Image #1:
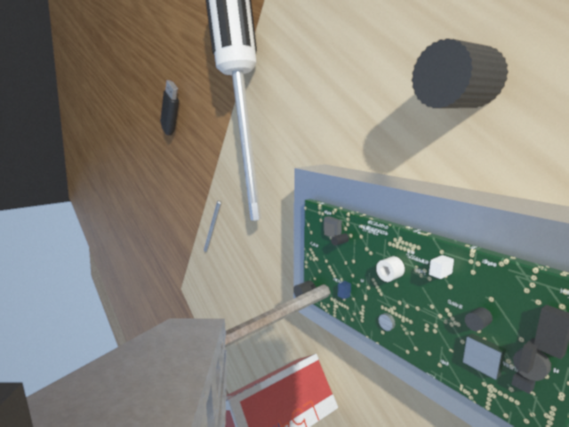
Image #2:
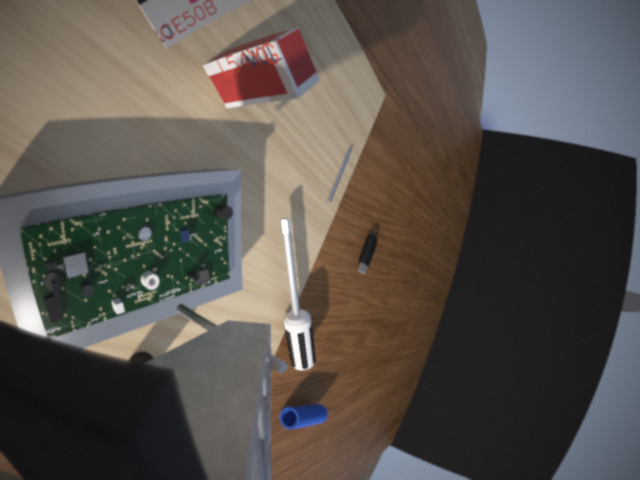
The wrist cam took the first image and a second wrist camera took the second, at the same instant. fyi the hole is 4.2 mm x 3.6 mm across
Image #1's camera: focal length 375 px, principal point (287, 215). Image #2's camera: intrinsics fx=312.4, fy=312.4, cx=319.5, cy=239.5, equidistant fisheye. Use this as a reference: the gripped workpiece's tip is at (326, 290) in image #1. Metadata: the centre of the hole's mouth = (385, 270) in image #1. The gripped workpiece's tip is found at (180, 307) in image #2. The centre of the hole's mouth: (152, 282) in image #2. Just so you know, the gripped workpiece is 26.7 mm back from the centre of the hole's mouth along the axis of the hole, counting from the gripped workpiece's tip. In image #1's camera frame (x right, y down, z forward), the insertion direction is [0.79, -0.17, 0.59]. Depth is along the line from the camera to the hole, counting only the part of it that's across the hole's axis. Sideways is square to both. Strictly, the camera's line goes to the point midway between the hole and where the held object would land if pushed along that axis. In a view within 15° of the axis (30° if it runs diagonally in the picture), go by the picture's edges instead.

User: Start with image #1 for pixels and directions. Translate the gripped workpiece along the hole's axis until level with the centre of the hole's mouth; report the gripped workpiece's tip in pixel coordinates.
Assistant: (385, 266)
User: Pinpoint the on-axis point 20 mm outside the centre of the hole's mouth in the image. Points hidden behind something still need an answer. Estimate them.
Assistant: (342, 288)
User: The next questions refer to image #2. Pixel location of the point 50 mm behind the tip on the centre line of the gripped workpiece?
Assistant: (270, 360)
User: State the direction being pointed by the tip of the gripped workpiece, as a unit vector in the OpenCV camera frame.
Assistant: [-0.80, -0.14, 0.59]
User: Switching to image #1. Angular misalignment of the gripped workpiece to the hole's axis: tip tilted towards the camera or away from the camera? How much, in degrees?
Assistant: towards, 3°
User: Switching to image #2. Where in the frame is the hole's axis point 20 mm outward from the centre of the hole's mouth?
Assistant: (171, 298)
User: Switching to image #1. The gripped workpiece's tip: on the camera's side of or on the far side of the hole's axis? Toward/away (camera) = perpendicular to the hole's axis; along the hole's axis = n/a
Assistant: camera's side
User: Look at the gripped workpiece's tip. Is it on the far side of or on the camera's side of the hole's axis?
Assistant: camera's side
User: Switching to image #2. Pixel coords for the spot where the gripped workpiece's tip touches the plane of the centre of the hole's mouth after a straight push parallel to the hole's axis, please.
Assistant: (152, 285)
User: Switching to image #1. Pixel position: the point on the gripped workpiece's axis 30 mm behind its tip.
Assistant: (235, 334)
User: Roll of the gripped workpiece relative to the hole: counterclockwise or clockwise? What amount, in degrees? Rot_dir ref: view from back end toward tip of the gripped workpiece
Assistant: Hard to tell from this view: probably between 14° clockwise and 15° counterclockwise. I'd look again from closer, or from another side.
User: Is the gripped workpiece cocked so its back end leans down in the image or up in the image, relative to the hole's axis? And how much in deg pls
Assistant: down, 3°
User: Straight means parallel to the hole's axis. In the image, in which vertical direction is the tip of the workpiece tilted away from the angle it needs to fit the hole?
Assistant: Up
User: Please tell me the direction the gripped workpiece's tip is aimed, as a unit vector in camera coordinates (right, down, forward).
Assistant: [0.79, -0.24, 0.56]
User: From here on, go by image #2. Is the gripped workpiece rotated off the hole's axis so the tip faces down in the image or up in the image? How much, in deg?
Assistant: down, 3°
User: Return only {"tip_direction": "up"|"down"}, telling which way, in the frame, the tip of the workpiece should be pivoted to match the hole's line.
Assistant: {"tip_direction": "up"}
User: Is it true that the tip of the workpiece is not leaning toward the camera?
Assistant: Yes
